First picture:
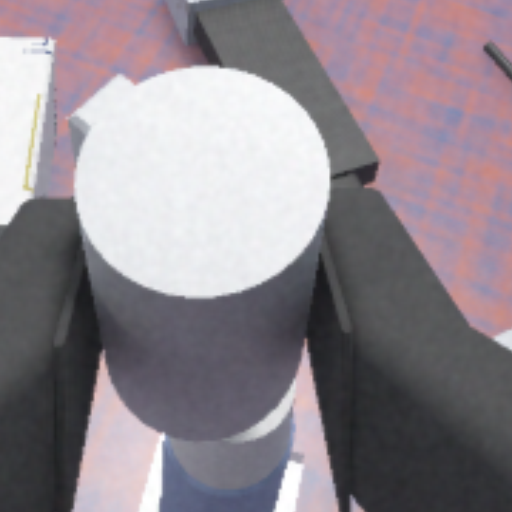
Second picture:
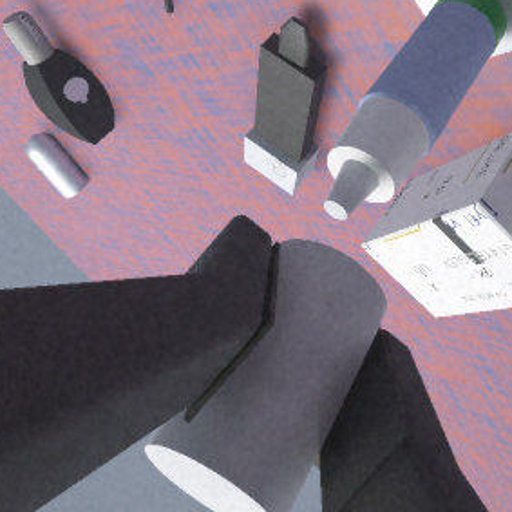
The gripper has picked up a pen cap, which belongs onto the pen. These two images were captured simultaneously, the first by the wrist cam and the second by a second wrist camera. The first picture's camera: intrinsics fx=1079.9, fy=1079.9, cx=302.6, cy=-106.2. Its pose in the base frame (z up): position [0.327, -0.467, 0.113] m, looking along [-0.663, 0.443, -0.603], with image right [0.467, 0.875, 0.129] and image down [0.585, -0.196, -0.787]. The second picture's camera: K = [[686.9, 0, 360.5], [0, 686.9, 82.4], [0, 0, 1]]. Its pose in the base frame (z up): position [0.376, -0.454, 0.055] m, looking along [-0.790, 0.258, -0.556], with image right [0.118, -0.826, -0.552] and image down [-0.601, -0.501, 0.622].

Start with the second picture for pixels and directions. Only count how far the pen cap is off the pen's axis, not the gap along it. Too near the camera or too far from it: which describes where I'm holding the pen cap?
Too near the camera.
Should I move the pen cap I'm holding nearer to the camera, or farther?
I should move it farther.
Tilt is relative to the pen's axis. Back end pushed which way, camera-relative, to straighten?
Away from the camera.
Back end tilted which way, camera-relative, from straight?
Toward the camera.
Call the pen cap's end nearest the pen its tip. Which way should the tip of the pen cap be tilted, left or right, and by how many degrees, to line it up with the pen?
Right, 3.4 degrees
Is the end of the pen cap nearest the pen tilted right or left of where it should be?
left
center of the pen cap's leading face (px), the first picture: [204, 336]
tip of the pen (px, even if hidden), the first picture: [242, 346]
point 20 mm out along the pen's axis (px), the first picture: [258, 248]
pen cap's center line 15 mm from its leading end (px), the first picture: [204, 263]
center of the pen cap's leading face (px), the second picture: [329, 280]
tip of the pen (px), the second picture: [335, 210]
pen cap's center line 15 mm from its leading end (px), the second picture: [276, 375]
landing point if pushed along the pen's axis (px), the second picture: [367, 222]
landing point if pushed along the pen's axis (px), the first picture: [199, 387]
